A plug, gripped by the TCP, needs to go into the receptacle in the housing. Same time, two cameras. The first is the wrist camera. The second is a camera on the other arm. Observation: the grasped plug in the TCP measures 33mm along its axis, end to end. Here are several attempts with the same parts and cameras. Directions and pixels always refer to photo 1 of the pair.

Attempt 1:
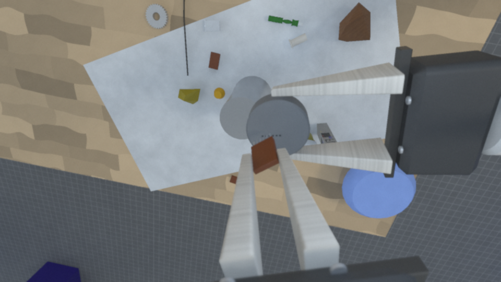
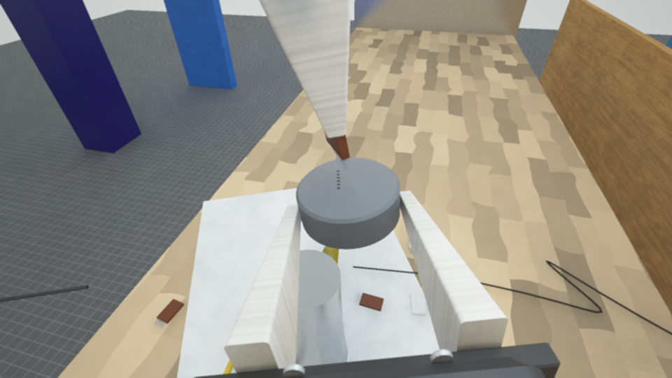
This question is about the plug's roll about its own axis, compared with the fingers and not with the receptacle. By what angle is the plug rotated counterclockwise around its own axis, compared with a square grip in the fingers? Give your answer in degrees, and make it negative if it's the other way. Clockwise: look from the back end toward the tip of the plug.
22
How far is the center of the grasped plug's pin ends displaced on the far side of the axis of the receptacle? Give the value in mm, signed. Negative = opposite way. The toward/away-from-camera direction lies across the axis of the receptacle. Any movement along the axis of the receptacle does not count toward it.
-0.4
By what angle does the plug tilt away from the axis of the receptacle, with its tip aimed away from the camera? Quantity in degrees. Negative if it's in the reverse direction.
-1
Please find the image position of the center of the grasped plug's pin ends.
x=261, y=137

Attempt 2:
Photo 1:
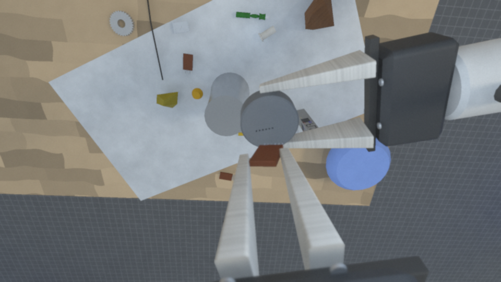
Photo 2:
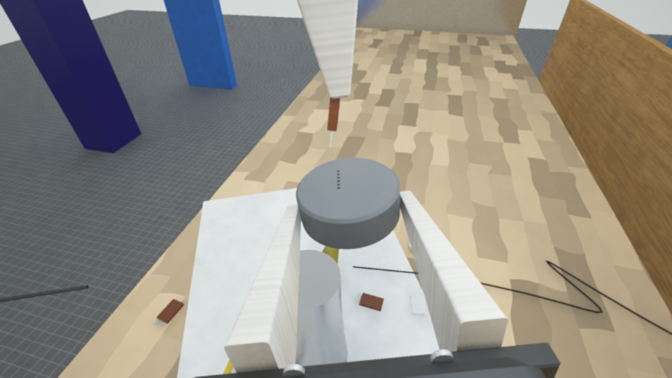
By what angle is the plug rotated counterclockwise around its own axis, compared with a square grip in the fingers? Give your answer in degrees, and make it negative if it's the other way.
-2
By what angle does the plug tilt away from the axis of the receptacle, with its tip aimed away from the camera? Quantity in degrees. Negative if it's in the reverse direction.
13
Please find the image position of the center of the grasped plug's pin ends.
x=273, y=143

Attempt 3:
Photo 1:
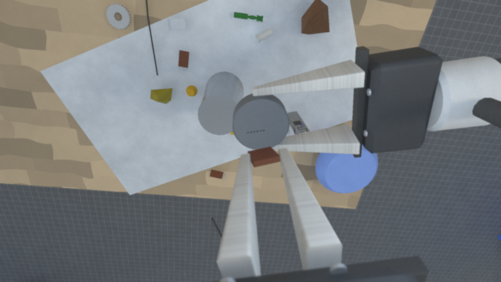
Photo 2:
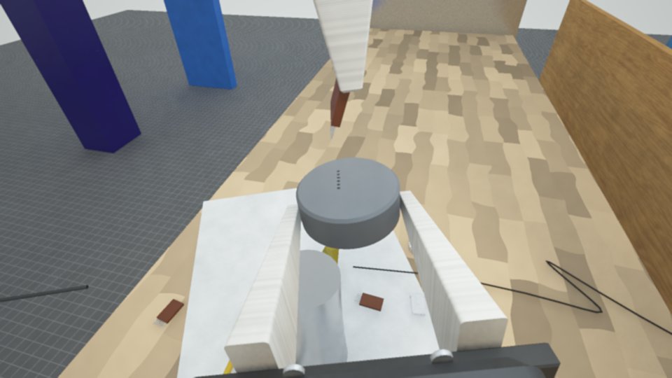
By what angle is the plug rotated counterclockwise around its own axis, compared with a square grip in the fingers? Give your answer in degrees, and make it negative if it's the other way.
2
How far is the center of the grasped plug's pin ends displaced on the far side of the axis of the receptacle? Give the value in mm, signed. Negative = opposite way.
0.0
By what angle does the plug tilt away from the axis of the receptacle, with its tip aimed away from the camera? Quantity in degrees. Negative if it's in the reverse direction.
20
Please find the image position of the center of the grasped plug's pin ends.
x=257, y=149
